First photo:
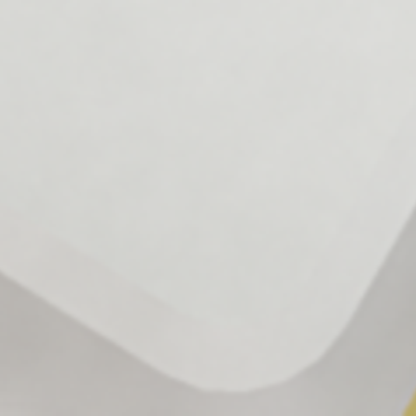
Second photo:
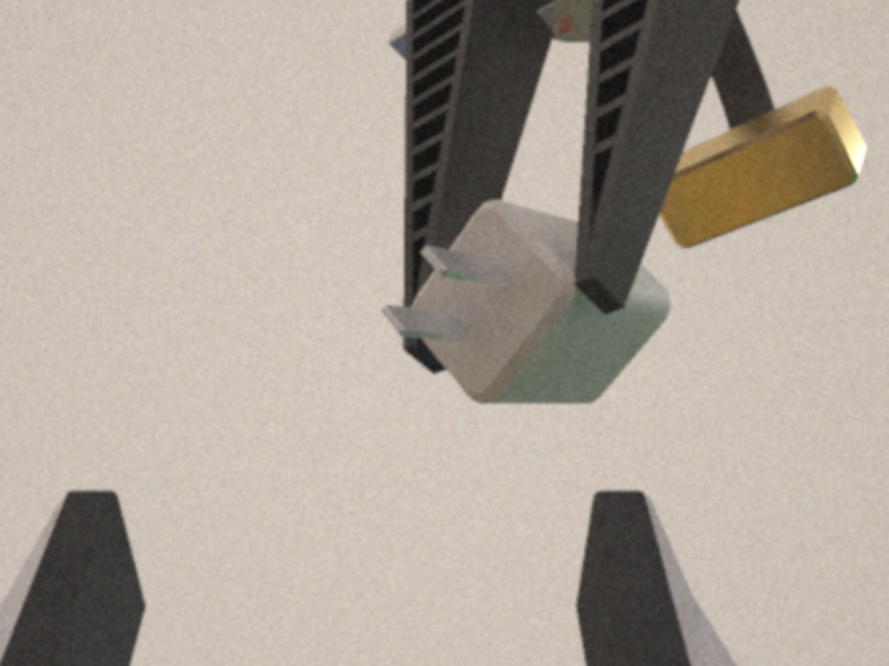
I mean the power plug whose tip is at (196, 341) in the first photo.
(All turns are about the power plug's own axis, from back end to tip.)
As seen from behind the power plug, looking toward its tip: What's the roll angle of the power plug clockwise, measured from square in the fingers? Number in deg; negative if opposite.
31
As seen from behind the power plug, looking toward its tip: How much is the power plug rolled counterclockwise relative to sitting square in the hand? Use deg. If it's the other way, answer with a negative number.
-31
